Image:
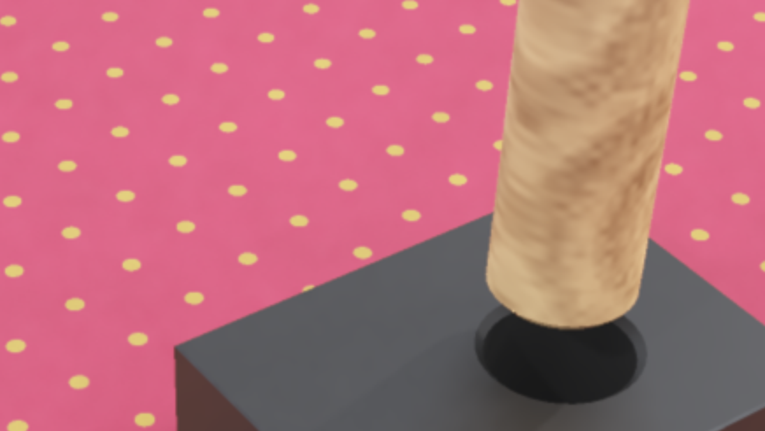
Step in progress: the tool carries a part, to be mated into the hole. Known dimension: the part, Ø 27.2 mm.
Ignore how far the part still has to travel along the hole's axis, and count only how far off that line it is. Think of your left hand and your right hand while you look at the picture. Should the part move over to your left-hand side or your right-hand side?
It should move over to the right-hand side.

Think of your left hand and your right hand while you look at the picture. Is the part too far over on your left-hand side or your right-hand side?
It's too far over on the left-hand side.

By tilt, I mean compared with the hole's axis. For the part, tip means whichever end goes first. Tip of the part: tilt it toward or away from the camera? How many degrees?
Away, 3°

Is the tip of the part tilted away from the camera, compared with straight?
No

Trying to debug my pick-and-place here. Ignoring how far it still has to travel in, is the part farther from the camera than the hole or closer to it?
Farther

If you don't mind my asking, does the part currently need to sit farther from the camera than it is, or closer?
closer
